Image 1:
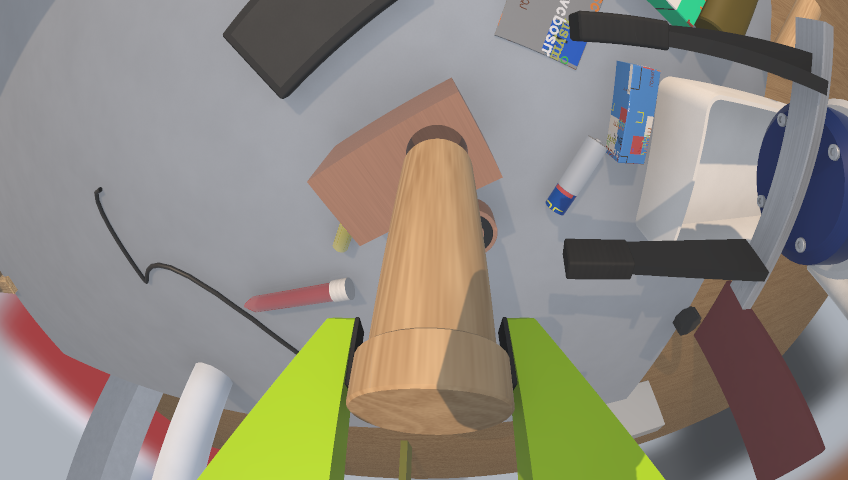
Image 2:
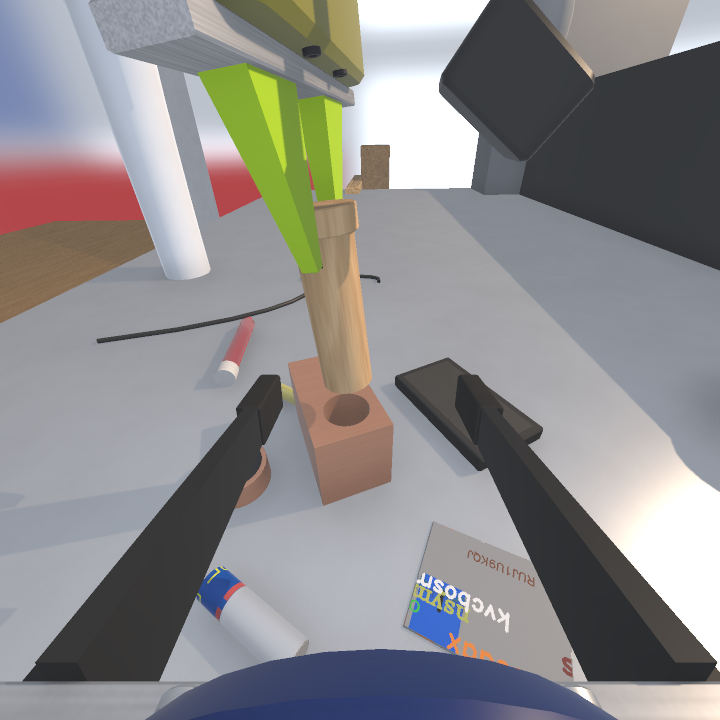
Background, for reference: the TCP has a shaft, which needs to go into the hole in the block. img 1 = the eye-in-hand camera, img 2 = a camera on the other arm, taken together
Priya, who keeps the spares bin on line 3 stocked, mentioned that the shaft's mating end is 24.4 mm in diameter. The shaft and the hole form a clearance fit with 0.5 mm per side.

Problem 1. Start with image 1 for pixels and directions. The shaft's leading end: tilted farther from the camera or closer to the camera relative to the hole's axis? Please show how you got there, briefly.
If it were straight, the shaft would be seen about 24° from end-on
It's seen about 29° from end-on
Its back end leans 29 - 24 = 5° farther from the camera, so its leading end points closer to the camera
Answer: closer
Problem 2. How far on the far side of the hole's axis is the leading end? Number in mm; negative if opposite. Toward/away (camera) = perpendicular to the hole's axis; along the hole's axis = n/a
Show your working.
Image 1: leading end at (437, 170), hole at (437, 154)
Image 2: leading end at (347, 378), hole at (346, 408)
Let g be the gap along the axis, d the offset away from image 1's camera, and s the offset to the right in image 1
s ≈ 0.0 mm
In image 1 it looks 5.6 mm out along the axis: 0.35 g + 0.94 d = 5.6
In image 2 it looks 15.0 mm out along the axis: 0.73 g + 0.14 d - 0.67 s = 15.0
Solving: g = 20.9 mm, d = -1.8 mm
Answer: -1.8
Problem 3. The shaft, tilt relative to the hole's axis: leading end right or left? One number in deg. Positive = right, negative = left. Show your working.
Leading end at (437, 170)
50 mm back along its center line: (434, 281)
If it were straight, that would be at (439, 265)
The difference has a component of 6.0 px left
At about 4.57 px/mm, that's 6.0 / 4.57 = 1.3 mm
Its back end leans asin(1.3 / 50) = 1° that way, so its leading end points right
Answer: 1
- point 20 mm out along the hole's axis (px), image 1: (437, 174)
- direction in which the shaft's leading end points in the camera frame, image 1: [0.03, -0.68, 0.74]
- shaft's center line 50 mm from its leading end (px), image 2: (331, 283)
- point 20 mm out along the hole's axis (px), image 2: (344, 379)
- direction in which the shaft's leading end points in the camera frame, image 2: [0.11, 0.85, 0.52]
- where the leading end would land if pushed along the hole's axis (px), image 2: (349, 409)
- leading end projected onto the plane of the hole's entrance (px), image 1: (436, 150)
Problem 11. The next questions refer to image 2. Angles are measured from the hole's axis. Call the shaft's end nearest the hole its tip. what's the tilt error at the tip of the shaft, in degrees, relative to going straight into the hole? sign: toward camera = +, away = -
+3°
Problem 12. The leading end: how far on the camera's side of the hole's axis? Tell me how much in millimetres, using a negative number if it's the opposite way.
0.4
